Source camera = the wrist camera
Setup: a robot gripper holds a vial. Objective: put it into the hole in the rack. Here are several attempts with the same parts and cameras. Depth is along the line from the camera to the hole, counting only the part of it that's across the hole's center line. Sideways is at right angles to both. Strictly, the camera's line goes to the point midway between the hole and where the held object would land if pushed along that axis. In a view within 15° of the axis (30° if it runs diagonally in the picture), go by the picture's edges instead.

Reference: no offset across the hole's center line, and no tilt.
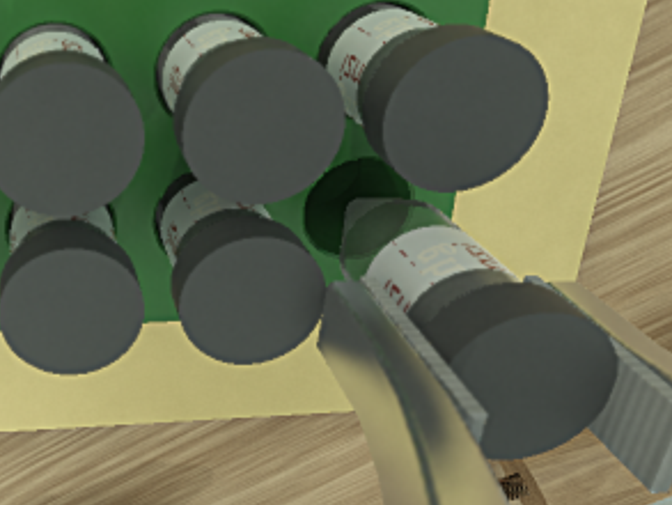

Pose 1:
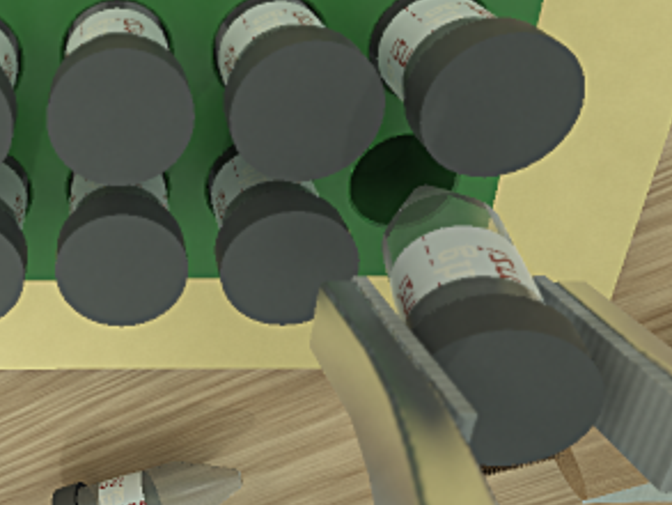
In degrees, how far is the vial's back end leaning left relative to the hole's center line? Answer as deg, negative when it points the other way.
7.0

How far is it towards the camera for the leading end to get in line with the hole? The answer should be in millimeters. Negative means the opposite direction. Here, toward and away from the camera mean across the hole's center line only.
-1.5
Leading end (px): (424, 196)
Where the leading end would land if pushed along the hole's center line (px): (406, 171)

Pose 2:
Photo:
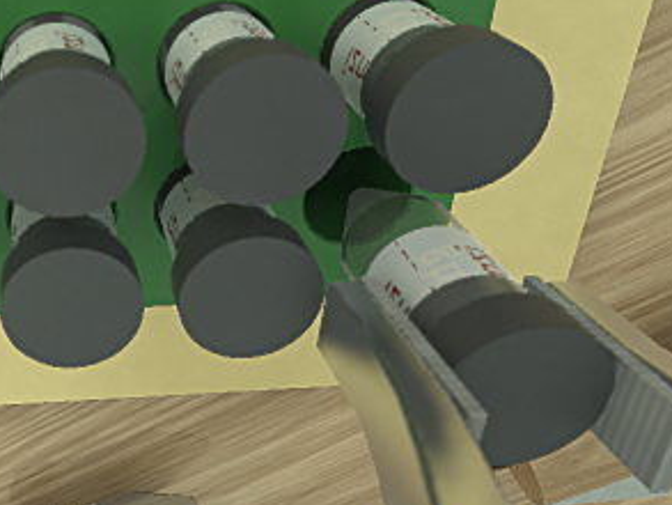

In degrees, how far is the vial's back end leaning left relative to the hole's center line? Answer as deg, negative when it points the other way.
0.0

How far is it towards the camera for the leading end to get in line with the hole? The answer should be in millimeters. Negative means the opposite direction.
-0.5
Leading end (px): (361, 198)
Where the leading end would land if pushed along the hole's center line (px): (358, 195)

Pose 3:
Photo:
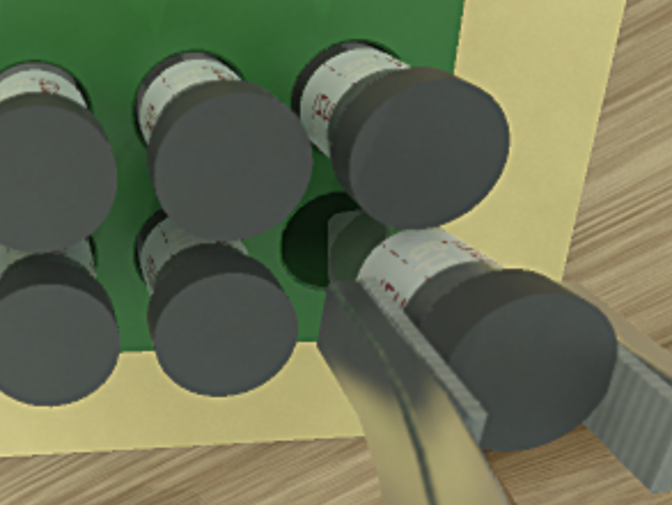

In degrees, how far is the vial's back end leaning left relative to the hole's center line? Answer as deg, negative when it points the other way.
-5.2

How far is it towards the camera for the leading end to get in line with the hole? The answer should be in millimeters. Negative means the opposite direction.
-2.4
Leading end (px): (339, 224)
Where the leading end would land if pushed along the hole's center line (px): (339, 223)

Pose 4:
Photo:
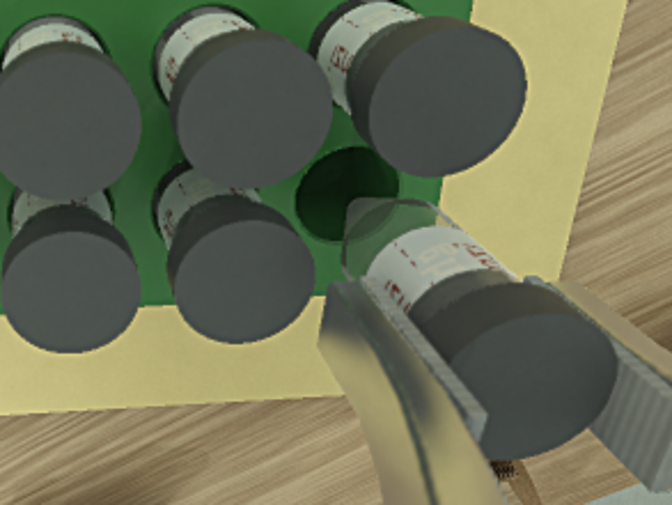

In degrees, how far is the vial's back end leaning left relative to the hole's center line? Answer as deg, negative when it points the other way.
0.2

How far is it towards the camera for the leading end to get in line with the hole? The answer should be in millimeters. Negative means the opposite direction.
-0.1
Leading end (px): (359, 209)
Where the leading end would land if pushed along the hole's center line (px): (347, 196)

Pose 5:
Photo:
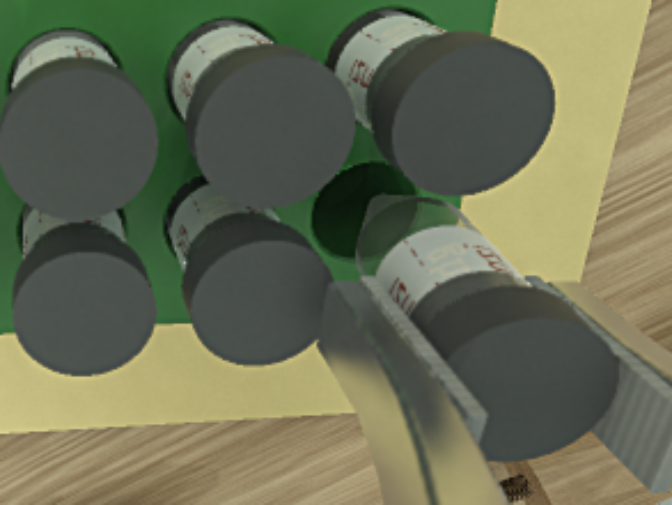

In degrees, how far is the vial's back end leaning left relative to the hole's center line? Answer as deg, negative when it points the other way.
4.3

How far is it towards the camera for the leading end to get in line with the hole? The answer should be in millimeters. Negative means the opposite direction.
-0.2
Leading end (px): (381, 205)
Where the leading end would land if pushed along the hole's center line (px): (377, 202)

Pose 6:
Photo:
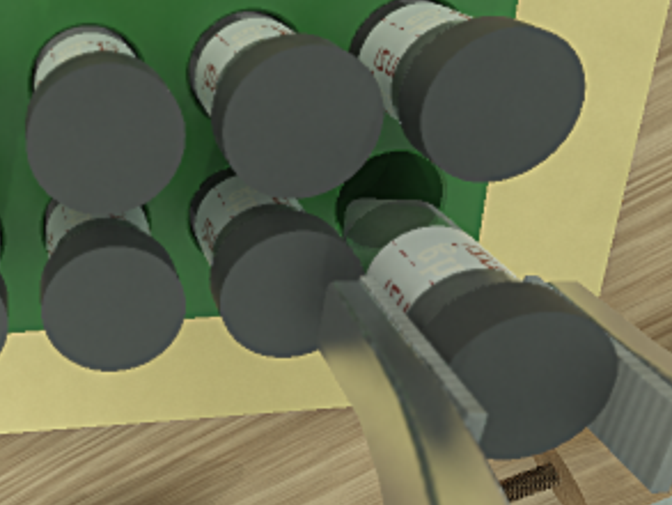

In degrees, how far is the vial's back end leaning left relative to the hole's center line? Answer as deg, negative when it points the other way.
0.0
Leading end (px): (358, 210)
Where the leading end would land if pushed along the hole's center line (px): (354, 206)

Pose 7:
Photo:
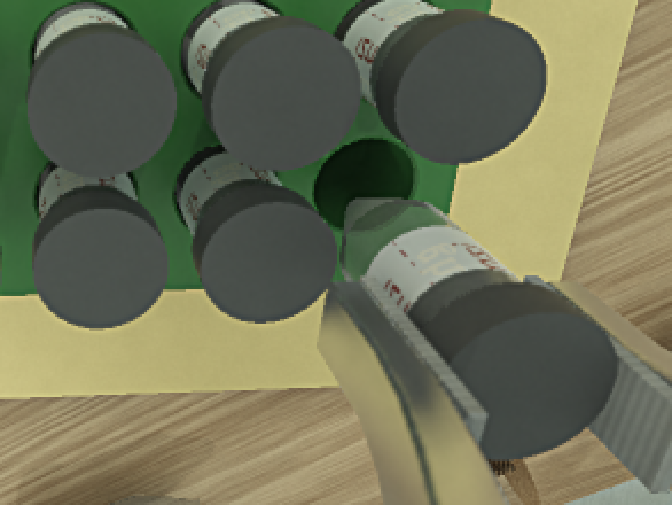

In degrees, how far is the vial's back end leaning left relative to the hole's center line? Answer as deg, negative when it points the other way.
0.0

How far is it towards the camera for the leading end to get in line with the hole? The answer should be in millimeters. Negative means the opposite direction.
-3.9
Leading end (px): (358, 209)
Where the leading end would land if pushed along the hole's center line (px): (336, 186)
